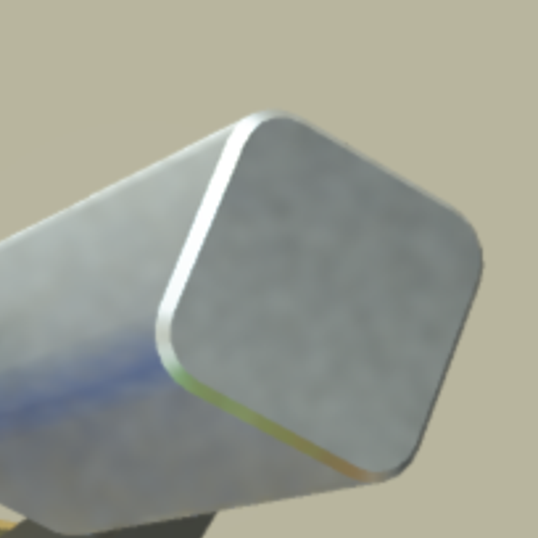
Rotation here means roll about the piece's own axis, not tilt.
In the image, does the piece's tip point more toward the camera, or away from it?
toward
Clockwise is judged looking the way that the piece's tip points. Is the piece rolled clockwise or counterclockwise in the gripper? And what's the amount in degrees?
15.7° counterclockwise
